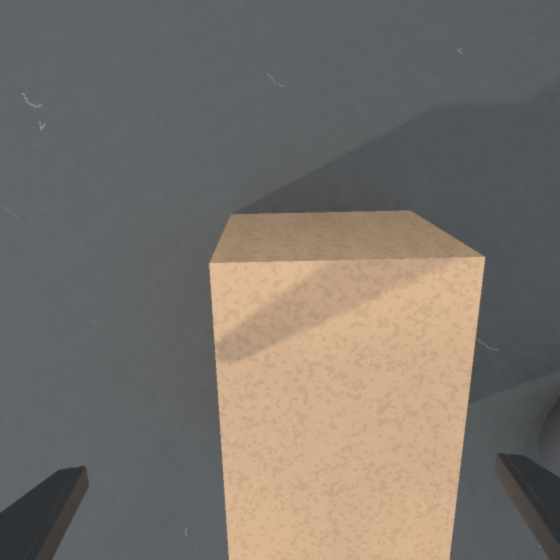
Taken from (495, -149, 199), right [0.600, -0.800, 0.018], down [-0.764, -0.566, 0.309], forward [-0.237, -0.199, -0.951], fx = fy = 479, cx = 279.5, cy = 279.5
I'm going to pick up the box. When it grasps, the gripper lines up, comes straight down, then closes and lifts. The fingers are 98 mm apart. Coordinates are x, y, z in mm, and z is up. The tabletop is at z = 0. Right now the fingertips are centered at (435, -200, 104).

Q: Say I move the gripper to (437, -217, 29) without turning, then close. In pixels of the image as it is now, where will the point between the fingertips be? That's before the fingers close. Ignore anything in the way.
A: (322, 358)

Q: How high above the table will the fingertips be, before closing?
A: 29 mm

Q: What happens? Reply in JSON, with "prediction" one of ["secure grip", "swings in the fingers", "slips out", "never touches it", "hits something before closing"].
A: {"prediction": "secure grip"}
